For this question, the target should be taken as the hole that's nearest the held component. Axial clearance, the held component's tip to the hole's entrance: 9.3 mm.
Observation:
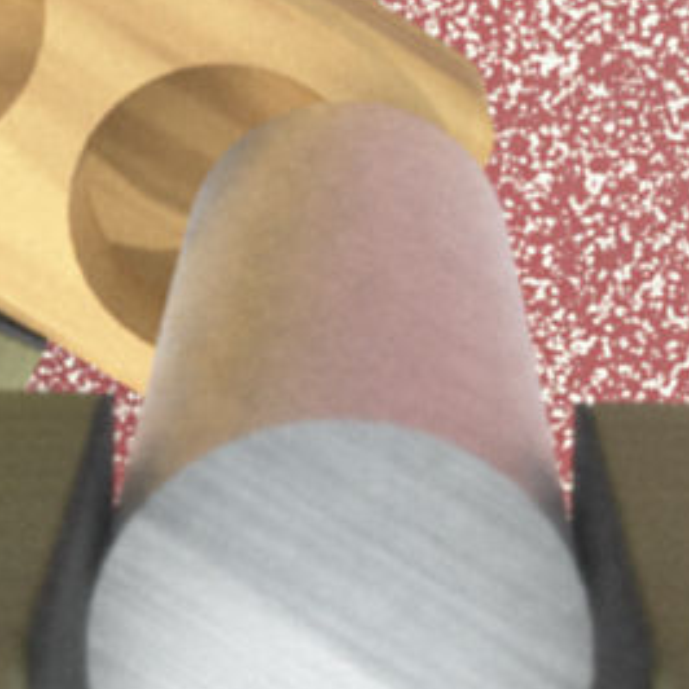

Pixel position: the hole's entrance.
(224, 215)

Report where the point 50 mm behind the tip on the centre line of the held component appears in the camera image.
(343, 481)

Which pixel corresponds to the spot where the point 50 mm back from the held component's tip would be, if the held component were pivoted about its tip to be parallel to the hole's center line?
(343, 481)

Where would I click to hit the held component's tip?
(347, 258)

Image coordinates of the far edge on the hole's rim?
(209, 363)

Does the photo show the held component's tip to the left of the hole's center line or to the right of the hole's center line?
Right

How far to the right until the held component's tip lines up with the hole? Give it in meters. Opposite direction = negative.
-0.012

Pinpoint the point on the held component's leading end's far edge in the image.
(329, 410)

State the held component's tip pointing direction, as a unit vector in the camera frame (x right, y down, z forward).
[0.01, -0.20, 0.98]

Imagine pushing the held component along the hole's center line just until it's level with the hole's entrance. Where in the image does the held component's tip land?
(347, 228)

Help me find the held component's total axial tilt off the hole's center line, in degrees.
0°

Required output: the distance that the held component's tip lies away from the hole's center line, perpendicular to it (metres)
0.012 m
